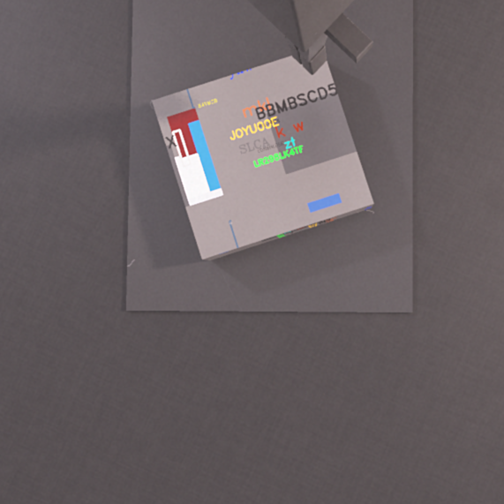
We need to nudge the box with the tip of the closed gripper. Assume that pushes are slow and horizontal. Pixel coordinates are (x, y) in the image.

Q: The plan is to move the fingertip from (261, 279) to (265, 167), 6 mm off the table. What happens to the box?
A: It slides along with almost no turn.
